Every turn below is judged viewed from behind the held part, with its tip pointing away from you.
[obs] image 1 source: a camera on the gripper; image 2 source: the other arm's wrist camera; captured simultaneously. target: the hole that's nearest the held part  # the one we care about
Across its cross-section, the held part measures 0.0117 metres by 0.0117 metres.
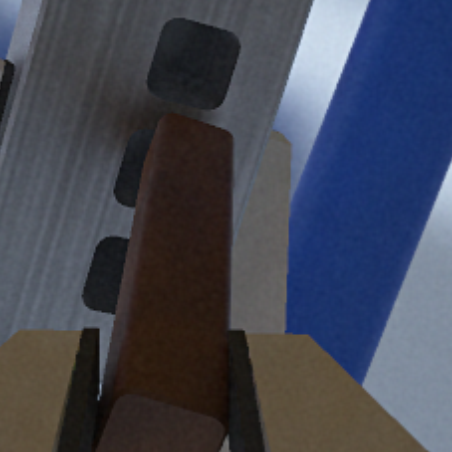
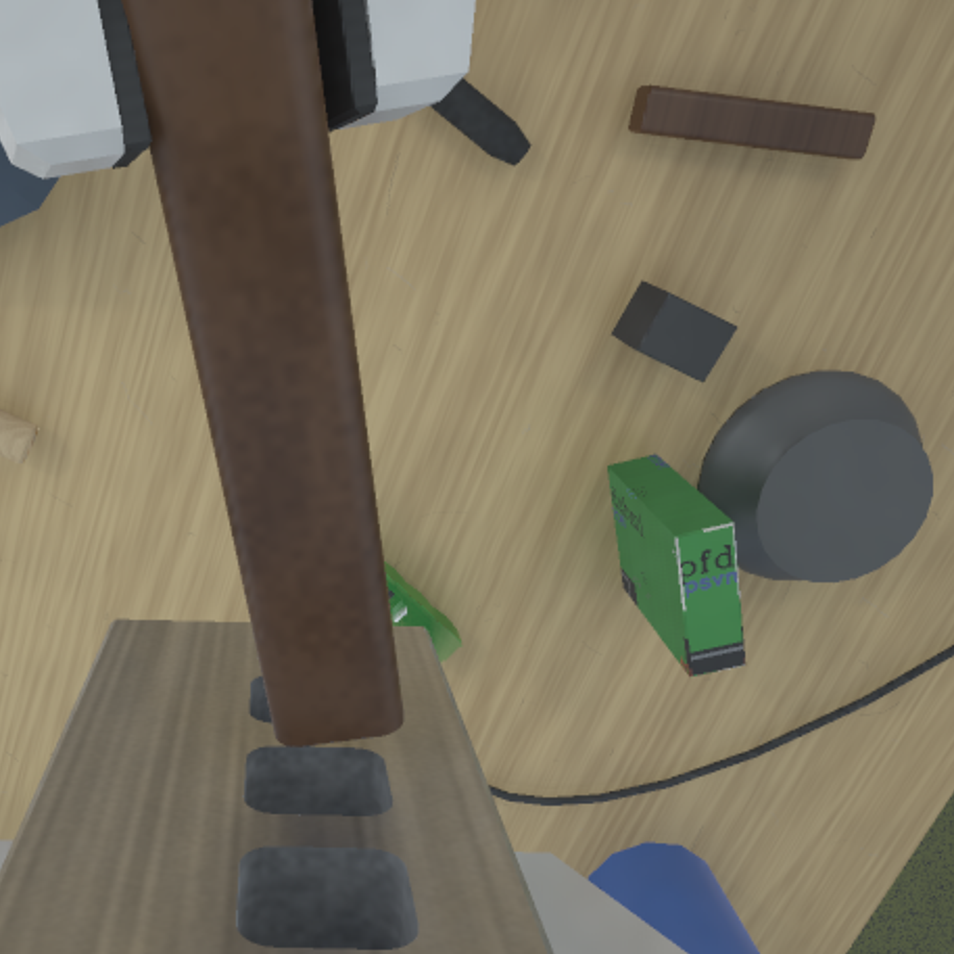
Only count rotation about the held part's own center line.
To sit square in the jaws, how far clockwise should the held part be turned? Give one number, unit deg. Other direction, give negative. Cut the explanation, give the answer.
-17
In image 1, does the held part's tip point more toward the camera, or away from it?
away
